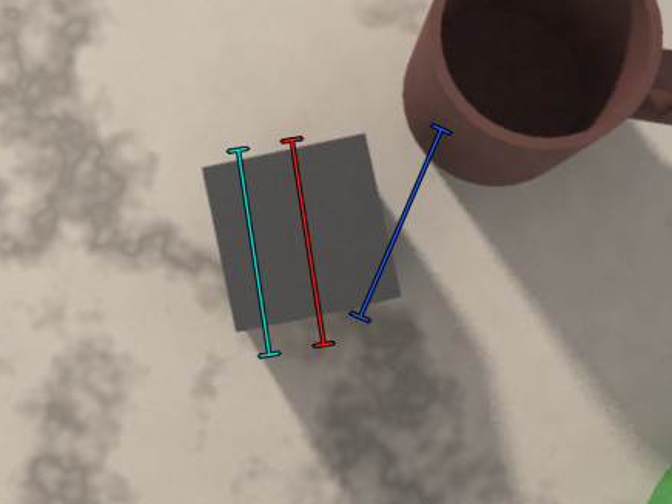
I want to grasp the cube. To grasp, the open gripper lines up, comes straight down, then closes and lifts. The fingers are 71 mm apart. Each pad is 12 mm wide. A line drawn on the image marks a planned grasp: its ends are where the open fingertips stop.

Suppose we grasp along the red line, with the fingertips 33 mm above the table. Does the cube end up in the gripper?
Yes.
